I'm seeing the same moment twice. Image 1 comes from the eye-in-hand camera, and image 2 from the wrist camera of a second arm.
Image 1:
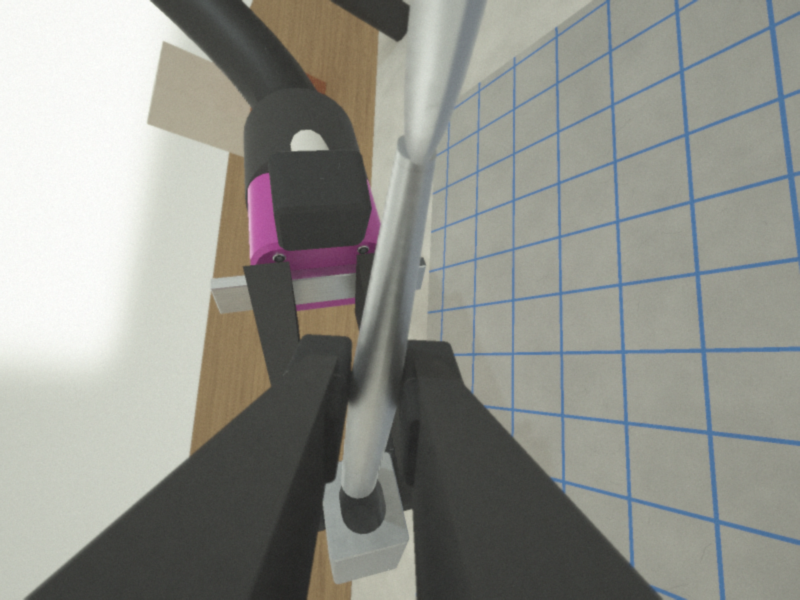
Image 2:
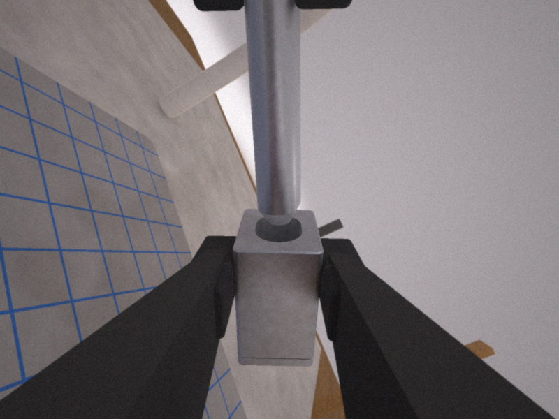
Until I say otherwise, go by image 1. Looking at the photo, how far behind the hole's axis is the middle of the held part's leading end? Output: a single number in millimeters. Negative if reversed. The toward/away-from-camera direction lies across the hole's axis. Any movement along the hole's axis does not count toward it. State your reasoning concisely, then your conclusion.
Image 1: leading end at (358,477), hole at (362,501)
Image 2: leading end at (280,218), hole at (278,227)
Let g be the gap along the axis, d the offset away from image 1's camera, and s the offset to the right in image 1
s ≈ -1.6 mm
In image 1 it looks 6.4 mm out along the axis: 0.27 g + 0.96 d + 0.02 s = 6.4
In image 2 it looks 2.4 mm out along the axis: 0.89 g - 0.44 d + 0.1 s = 2.4
Solving: g = 5.4 mm, d = 5.2 mm
Answer: 5.2
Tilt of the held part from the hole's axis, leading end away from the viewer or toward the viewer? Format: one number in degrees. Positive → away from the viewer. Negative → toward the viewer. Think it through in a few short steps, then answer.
Leading end at (358,477)
50 mm back along its center line: (373,390)
If it were straight, that would be at (361,393)
The difference has a component of 4.0 px away from the viewer
At about 4.34 px/mm, that's 4.0 / 4.34 = 0.9 mm
Its tail end leans asin(0.9 / 50) = 1° that way, so its leading end points toward the viewer
Answer: -1
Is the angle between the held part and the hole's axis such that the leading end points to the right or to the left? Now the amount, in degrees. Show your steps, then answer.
Leading end at (358,477)
50 mm back along its center line: (373,390)
If it were straight, that would be at (361,393)
The difference has a component of 12.2 px to the right
At about 4.86 px/mm, that's 12.2 / 4.86 = 2.5 mm
Its tail end leans asin(2.5 / 50) = 3° that way, so its leading end points to the left
Answer: left, 3 degrees
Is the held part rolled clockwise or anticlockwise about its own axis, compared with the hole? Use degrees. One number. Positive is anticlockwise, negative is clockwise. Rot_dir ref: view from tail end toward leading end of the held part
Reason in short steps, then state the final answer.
Across its leading end, its midline runs from (348,476) to (368,478)
Matched to the hole, that would run from (348,479) to (368,475)
So it's rolled about 14° clockwise
Answer: -14
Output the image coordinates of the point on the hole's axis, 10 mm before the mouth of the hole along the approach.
(363,491)
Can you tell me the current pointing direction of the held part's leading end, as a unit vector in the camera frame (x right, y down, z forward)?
[-0.14, 0.67, 0.73]
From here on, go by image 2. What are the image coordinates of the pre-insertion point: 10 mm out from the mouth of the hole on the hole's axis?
(279,194)
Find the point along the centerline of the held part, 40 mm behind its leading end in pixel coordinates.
(274,44)
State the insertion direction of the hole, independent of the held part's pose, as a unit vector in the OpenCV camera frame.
[-0.02, 0.92, 0.39]
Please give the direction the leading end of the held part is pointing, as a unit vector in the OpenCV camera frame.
[0.03, 0.92, 0.40]
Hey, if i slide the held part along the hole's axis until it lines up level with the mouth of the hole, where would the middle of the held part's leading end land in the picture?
(279,236)
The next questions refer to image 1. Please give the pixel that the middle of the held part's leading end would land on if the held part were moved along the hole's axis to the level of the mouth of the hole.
(358,483)
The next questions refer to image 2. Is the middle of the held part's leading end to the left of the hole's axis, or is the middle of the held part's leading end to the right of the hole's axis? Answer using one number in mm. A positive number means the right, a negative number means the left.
0.4
